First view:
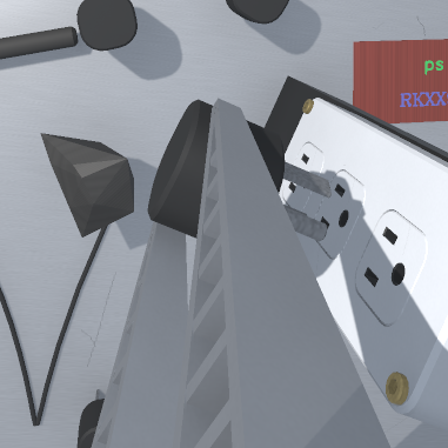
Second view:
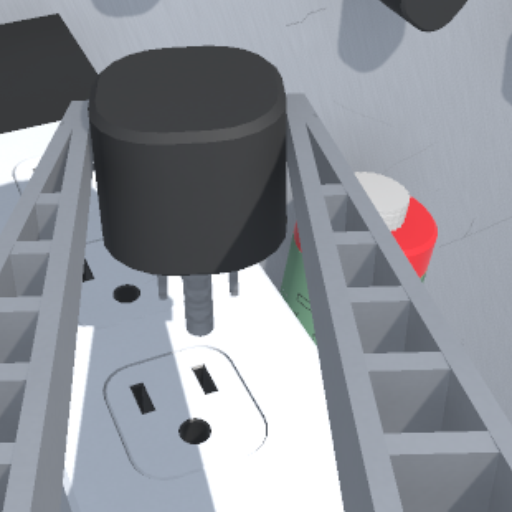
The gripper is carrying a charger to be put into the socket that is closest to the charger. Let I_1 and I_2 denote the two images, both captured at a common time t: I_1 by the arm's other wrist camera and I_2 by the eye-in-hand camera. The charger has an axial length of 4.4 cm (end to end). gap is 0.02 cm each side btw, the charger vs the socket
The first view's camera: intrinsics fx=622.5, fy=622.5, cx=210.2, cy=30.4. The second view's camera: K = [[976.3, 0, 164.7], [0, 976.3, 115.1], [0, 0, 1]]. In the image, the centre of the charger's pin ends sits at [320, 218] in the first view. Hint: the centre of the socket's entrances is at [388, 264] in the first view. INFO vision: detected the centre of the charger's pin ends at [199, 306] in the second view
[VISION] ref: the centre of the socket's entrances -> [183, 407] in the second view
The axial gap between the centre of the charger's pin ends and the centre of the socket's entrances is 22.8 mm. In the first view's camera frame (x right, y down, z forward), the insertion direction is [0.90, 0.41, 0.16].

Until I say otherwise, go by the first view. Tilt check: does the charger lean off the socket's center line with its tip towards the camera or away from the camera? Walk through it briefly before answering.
If it were straight, the charger would be seen about 65° from end-on
It's seen about 68° from end-on
Its back end leans 68 - 65 = 3° away from the camera, so its tip points towards the camera
So: towards
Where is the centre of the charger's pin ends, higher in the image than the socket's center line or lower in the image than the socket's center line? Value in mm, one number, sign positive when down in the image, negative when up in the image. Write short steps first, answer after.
Tip at [320, 218], socket at [388, 264]
Gap along the axis ≈ 22.8 mm
Pushed straight in, it lands at [393, 248]
Its miss has a component of 16.4 px up in the image
Scale that way ≈ 3.76 px/mm
Offset = 16.4 / 3.76 = 4.4 mm
So: -4.4
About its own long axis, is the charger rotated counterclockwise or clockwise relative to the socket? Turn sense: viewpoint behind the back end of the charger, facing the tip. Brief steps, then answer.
Across its tip, its midline runs from [308, 237] to [333, 198]
Matched to the socket, that would run from [310, 242] to [331, 194]
So it's rolled about 20° clockwise
So: clockwise
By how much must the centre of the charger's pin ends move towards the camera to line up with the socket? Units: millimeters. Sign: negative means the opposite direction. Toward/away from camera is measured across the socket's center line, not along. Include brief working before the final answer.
The first view: tip at [320, 218], socket at [388, 264]
The second view: tip at [199, 306], socket at [183, 407]
Let g be the gap along the axis, d the offset away from the first view's camera, and s the offset downward in the first view
s ≈ -4.4 mm
In the first view it looks 19.6 mm out along the axis: 0.85 g + 0.52 d + 0.01 s = 19.6
In the second view it looks 3.6 mm across the axis (right is positive): -0.53 d - 0.85 s = 3.6
Solving: g = 22.9 mm, d = 0.3 mm
So: 0.3
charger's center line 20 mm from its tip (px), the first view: [253, 190]
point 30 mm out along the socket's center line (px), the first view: [292, 225]
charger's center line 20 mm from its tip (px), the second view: [193, 213]
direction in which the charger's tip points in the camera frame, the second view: [0.06, 0.87, 0.49]
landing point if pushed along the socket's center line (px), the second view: [202, 396]
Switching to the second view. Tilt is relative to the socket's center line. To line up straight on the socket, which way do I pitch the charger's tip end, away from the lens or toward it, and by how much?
Away from the lens, 2°
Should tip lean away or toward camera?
away
